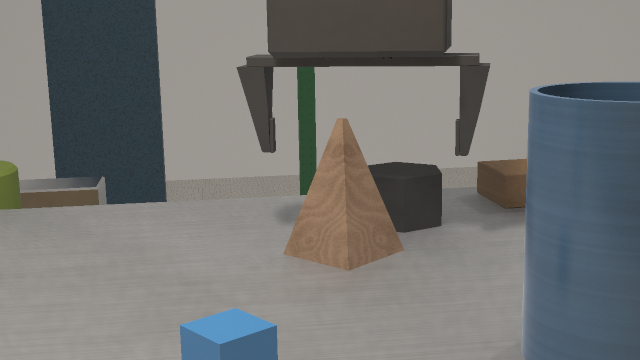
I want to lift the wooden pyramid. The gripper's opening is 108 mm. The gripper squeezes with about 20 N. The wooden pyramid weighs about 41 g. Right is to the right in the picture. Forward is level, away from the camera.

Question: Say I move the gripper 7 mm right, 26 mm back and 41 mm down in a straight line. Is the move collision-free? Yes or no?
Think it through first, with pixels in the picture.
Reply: Path of the gripper's tip: (363, 153) to (378, 232)
Height above the table: 53 mm to 11 mm
After 34 mm, the body of the gripper hits the wooden pyramid at (338, 118).
Answer: No
